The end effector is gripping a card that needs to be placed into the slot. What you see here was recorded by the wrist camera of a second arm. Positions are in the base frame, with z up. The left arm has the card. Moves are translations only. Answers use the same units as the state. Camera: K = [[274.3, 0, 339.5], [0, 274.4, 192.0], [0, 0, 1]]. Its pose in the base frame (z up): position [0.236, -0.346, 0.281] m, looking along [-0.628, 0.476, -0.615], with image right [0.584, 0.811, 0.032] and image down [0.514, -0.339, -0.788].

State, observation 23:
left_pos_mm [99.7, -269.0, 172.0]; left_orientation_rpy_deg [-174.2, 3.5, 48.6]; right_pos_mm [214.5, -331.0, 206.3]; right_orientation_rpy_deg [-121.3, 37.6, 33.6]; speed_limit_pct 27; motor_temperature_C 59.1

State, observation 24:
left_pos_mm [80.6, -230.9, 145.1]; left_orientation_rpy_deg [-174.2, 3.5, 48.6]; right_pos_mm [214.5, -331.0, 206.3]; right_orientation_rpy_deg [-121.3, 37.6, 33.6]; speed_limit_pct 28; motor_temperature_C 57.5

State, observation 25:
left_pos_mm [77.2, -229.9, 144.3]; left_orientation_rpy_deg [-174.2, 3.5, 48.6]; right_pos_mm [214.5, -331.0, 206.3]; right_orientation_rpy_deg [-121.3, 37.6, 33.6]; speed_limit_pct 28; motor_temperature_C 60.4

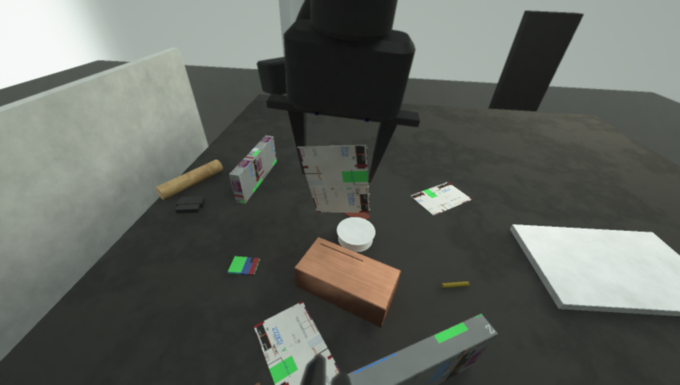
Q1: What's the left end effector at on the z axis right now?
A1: 144.3 mm
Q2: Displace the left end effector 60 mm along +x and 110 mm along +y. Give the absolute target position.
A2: [137.2, -119.9, 144.3]
